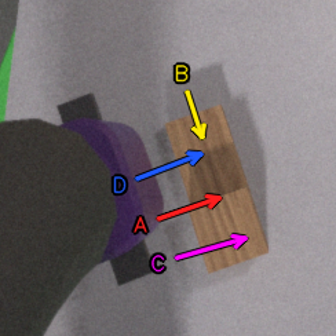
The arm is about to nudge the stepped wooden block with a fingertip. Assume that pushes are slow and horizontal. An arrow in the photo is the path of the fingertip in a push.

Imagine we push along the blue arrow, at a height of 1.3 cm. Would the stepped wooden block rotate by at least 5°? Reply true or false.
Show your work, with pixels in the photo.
The push goes from (137, 178) to (200, 154).
In the photo, it goes mostly right.
The center of mass is at (220, 197).
The push's line passes above the center of mass.
Pushing right, above the center of mass, turns it clockwise.
Answer: true
